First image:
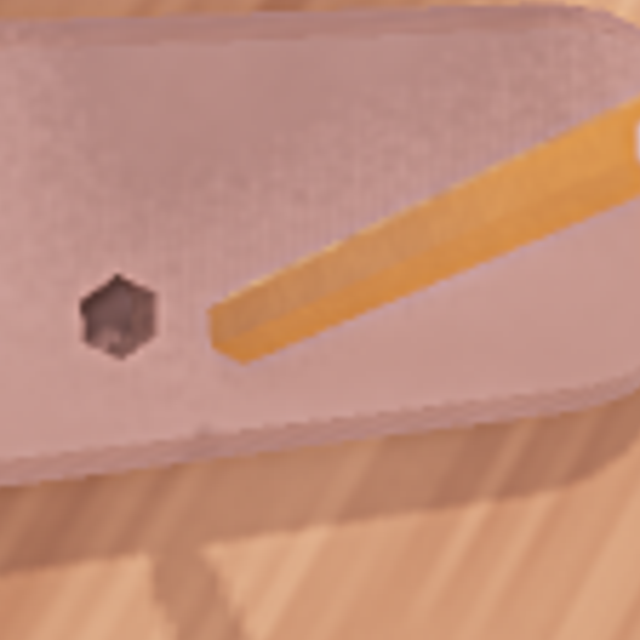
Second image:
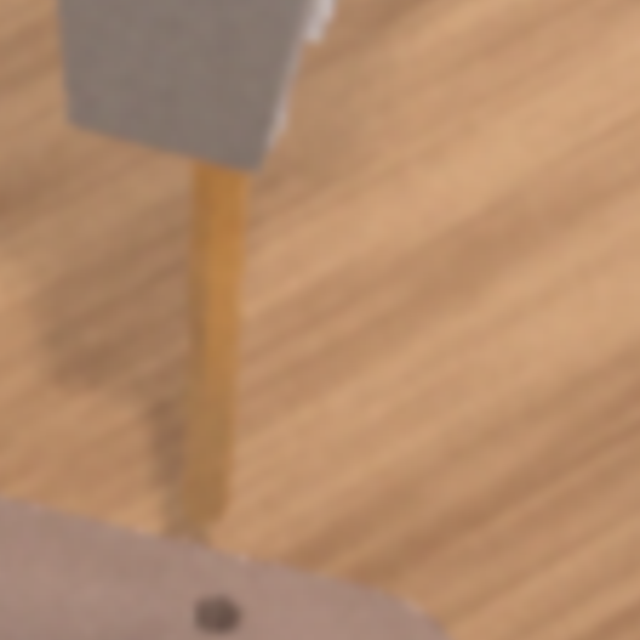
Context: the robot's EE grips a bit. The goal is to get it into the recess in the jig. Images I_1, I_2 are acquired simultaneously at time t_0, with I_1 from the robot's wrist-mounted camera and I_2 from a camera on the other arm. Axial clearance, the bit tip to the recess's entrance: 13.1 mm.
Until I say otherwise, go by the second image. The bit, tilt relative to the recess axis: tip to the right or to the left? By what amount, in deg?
right, 5°
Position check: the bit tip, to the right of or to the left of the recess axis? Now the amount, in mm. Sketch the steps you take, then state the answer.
Tip at (207, 508), recess at (216, 615)
Gap along the axis ≈ 13.1 mm
Pushed straight in, it lands at (188, 606)
Its miss has a component of 29.1 px to the left
Scale that way ≈ 10.46 px/mm
Offset = 29.1 / 10.46 = 2.8 mm
=> left, 2.8 mm
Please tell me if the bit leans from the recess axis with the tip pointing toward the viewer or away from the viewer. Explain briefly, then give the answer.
Tip at (207, 508)
30 mm back along its center line: (215, 298)
If it were straight, that would be at (258, 238)
The difference has a component of 57.5 px toward the viewer
At about 9.17 px/mm, that's 57.5 / 9.17 = 6.3 mm
Its tail end leans asin(6.3 / 30) = 12° that way, so its tip points away from the viewer
=> away
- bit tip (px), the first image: (239, 327)
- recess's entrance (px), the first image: (119, 317)
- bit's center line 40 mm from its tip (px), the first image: (565, 179)
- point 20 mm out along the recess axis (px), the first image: (231, 335)
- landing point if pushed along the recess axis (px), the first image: (166, 316)
